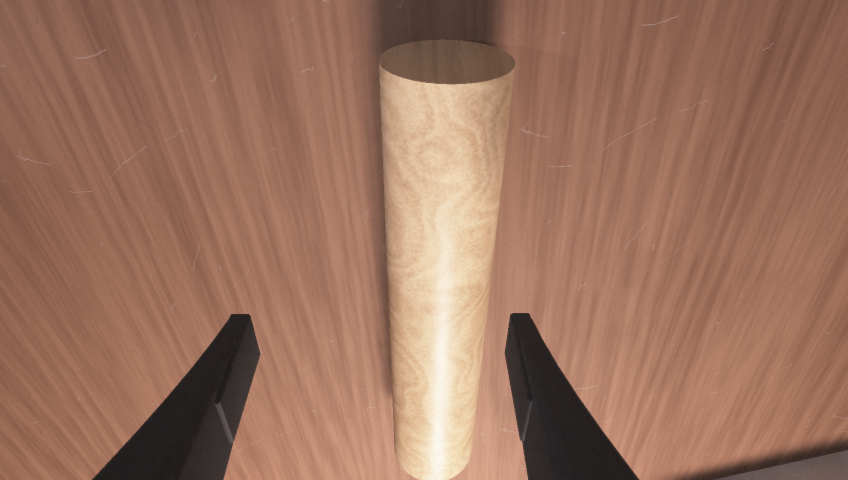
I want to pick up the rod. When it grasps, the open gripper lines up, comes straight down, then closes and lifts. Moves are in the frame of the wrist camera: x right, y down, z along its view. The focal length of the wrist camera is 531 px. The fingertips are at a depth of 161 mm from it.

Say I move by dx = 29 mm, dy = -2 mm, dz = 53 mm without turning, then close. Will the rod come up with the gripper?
Yes

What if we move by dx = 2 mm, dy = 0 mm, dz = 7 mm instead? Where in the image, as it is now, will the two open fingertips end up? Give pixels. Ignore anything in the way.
(269, 330) and (509, 329)

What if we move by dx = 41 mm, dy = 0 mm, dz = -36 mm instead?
(381, 361) and (703, 360)
